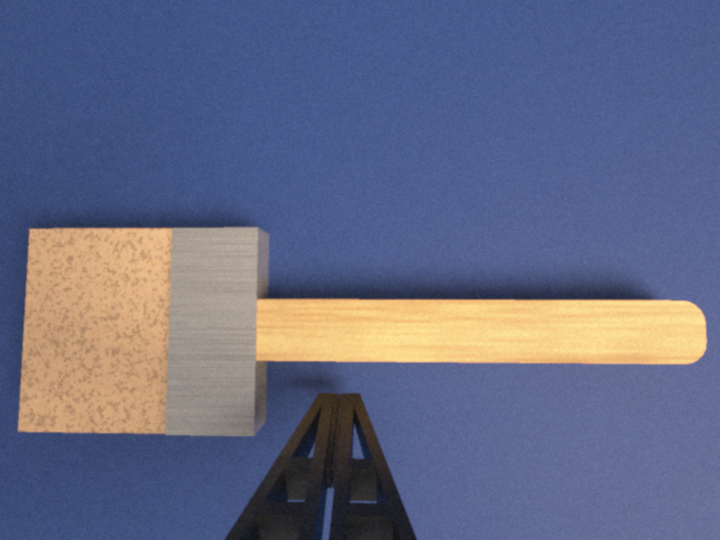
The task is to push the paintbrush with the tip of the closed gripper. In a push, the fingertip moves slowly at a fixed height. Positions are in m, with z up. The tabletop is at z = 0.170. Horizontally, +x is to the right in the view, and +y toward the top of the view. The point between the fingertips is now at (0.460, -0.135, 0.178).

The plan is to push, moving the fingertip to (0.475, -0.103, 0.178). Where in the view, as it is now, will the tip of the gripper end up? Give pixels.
(387, 296)

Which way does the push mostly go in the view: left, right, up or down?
up

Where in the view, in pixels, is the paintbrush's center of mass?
(268, 328)

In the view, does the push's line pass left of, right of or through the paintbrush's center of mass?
Right of it

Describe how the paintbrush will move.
It slides, and turns counterclockwise by about 15° (seen from above).

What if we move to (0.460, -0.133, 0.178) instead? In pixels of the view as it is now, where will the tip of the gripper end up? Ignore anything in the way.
(339, 393)
